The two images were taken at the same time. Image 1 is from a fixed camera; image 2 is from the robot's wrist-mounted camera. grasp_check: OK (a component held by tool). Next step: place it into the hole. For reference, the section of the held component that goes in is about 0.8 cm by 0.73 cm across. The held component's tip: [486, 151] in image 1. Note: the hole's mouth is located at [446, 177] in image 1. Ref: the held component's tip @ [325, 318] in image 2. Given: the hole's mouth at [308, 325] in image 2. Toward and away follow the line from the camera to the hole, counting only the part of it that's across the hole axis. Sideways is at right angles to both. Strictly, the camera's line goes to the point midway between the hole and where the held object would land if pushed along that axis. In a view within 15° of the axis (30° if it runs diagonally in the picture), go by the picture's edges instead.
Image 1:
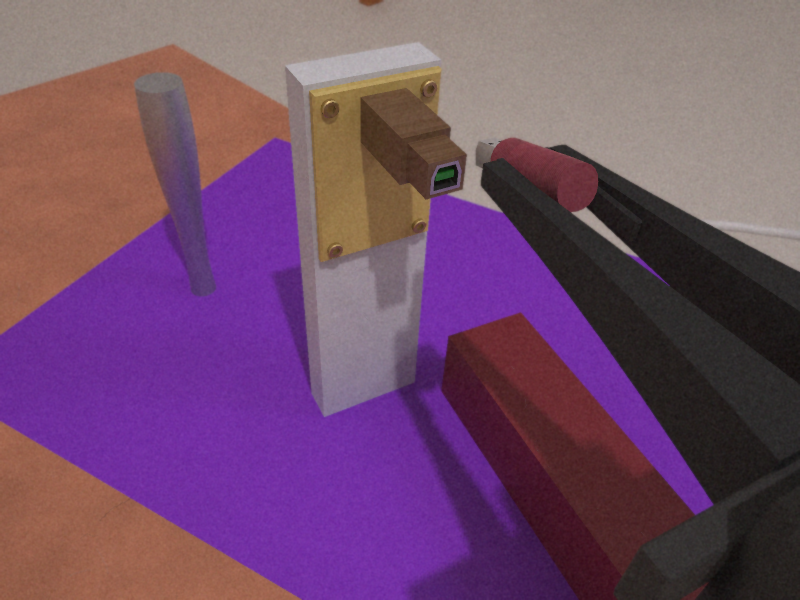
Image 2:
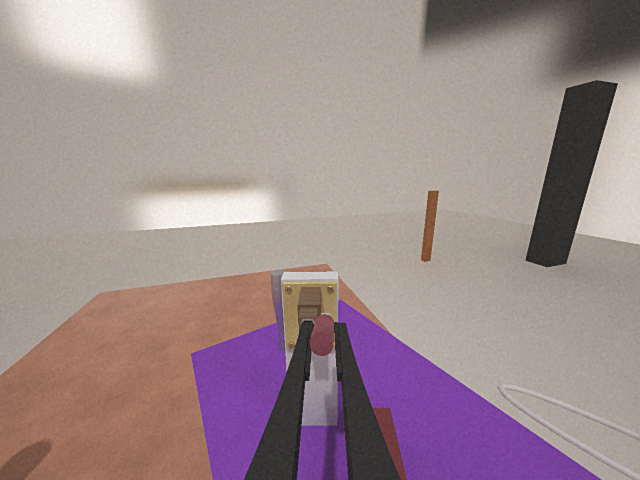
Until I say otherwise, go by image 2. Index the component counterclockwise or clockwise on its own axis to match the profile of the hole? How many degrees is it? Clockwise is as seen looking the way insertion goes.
1° counterclockwise

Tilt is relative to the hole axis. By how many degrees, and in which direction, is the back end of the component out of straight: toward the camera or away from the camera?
17°, toward the camera

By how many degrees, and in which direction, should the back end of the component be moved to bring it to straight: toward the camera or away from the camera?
17°, away from the camera

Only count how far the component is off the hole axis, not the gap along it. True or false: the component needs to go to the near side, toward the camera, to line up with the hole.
False

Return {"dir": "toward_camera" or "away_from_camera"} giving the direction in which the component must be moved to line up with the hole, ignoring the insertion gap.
{"dir": "away_from_camera"}
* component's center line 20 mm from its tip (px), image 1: [523, 166]
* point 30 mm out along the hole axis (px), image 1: [501, 231]
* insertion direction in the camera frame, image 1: [-0.46, -0.62, 0.63]
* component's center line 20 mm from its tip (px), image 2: [324, 327]
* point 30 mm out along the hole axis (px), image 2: [304, 356]
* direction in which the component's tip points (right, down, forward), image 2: [0.07, 0.02, 1.00]
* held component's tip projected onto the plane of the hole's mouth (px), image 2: [325, 317]
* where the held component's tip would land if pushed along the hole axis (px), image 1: [484, 149]

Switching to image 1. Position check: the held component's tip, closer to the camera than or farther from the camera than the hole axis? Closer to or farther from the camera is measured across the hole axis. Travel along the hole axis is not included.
farther
